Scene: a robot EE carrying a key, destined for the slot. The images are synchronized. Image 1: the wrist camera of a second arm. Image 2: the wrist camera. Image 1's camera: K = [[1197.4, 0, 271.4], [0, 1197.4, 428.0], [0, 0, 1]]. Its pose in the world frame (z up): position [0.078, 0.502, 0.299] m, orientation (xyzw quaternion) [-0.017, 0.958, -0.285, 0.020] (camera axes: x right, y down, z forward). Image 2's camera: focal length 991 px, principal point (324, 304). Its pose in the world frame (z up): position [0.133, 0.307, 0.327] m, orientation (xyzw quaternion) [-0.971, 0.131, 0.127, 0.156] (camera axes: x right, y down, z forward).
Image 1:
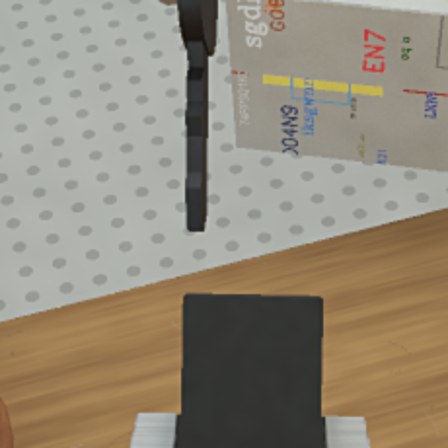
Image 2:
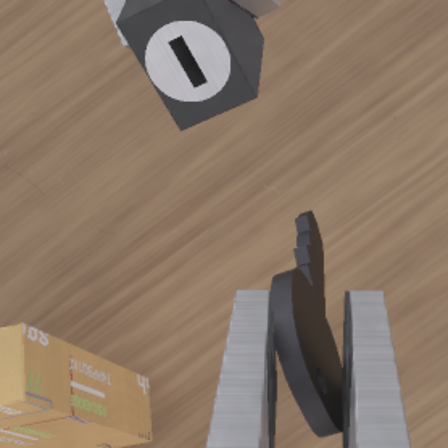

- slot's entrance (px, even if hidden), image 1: (253, 300)
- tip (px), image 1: (195, 230)
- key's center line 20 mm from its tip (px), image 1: (196, 93)
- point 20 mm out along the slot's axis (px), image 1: (256, 134)
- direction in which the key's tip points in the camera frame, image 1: [-0.01, 1.00, 0.03]
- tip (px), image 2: (308, 217)
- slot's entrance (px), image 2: (188, 62)
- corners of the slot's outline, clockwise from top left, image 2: (167, 41), (181, 35), (208, 81), (194, 88)
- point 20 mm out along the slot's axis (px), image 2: (174, 111)
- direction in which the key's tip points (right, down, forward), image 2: [-0.02, -0.60, 0.80]
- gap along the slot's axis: 11.9 mm
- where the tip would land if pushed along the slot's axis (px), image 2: (308, 185)
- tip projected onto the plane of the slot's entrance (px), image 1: (194, 311)
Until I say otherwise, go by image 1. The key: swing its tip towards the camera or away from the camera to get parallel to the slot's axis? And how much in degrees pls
1° away
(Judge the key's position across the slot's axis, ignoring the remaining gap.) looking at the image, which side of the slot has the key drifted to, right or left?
left
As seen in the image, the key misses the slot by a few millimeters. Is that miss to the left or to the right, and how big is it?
To the left, 7.8 mm
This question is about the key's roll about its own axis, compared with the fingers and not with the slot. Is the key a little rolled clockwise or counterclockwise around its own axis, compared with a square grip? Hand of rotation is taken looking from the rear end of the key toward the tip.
counterclockwise
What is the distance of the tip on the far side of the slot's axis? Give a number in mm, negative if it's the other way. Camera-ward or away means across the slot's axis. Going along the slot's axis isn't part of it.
31.4
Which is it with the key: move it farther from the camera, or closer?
Move it closer to the camera, 31.4 mm.
